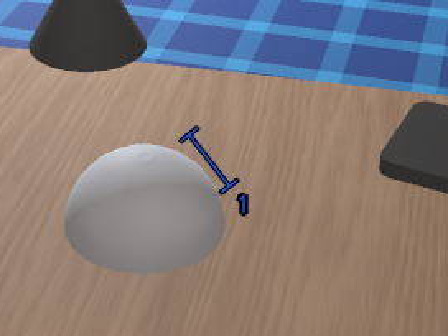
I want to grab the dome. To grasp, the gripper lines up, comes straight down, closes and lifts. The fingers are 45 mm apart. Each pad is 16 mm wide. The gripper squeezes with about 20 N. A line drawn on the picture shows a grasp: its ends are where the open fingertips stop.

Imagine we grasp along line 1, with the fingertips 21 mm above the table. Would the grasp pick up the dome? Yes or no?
No
